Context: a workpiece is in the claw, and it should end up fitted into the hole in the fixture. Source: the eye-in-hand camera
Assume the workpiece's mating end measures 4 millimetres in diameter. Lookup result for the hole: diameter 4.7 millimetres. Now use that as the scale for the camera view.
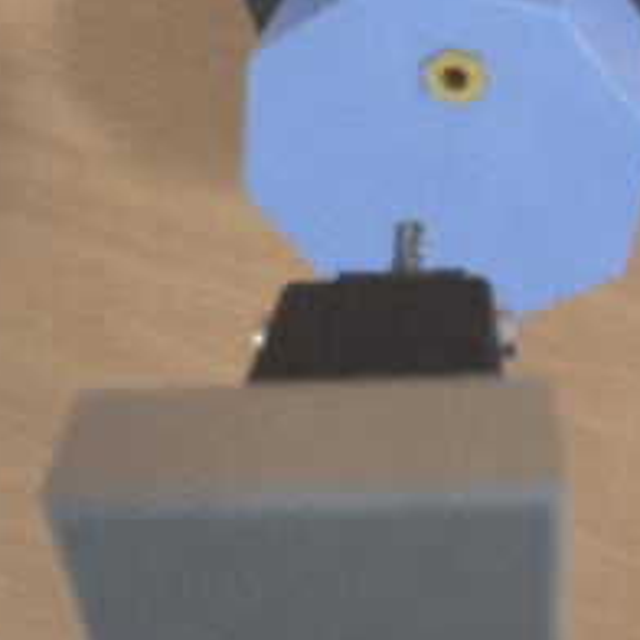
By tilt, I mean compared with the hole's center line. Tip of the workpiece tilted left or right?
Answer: Left
